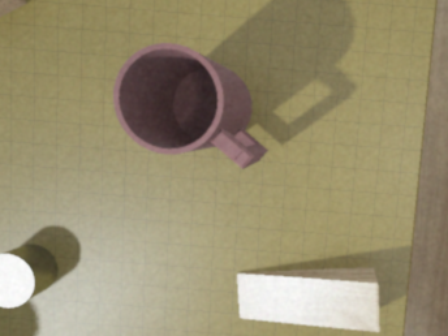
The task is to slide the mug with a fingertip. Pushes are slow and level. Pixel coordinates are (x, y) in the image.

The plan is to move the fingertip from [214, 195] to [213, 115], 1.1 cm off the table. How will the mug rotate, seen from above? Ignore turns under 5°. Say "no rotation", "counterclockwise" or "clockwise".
no rotation
